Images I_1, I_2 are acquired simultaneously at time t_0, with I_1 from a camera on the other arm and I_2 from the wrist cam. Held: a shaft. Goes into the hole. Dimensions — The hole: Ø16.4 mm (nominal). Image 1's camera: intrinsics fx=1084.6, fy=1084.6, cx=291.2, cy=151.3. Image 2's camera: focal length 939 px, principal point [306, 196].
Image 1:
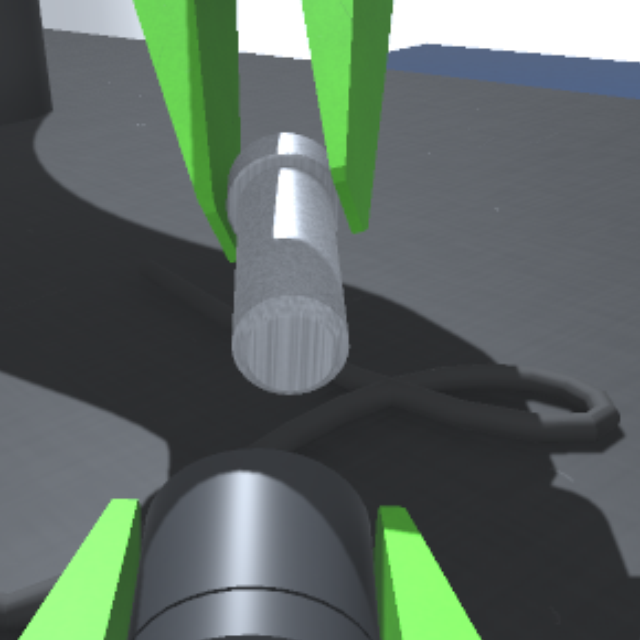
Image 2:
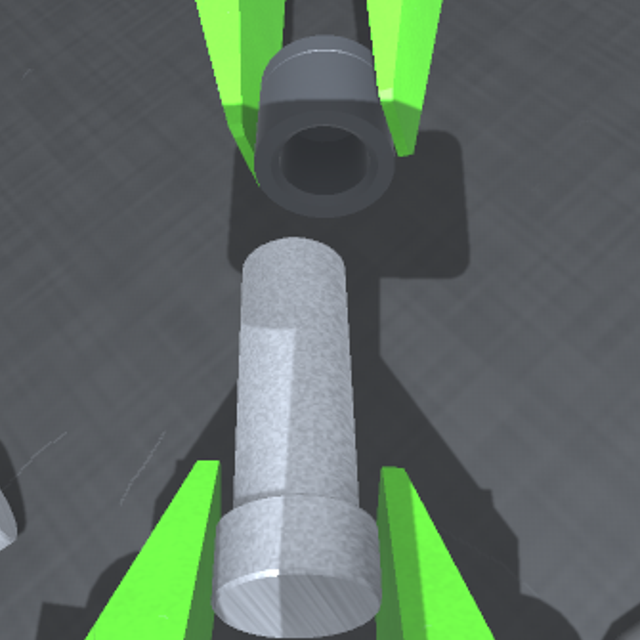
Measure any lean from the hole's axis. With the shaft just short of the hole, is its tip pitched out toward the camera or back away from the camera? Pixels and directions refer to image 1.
Out toward the camera
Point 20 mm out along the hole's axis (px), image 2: [323, 246]

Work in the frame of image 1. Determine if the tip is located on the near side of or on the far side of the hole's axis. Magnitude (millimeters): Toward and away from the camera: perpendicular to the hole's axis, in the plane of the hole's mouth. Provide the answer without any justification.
Near side, 4.5 mm

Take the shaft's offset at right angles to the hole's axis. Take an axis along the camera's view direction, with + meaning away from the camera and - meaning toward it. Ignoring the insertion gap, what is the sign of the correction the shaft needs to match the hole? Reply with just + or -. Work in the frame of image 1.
+
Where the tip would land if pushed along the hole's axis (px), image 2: [297, 152]
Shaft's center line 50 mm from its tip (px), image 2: [297, 583]
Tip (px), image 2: [293, 262]
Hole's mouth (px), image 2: [324, 166]
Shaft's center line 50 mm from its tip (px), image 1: [284, 191]

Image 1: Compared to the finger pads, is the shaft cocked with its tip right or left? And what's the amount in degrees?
Right, 3 deg
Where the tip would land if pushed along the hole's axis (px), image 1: [291, 505]
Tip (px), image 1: [290, 354]
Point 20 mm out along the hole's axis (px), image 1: [262, 415]
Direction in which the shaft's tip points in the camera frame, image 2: [-0.02, -0.71, 0.70]

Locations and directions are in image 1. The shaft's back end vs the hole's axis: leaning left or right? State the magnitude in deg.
Left, 1 deg

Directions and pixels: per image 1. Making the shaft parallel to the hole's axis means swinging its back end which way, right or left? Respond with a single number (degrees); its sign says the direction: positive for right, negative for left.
+1
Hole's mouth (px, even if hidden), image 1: [257, 534]

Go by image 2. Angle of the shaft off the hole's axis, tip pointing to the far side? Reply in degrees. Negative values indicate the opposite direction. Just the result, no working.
-3

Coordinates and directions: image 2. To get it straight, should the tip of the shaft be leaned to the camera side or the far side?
Lean it 3° to the far side.
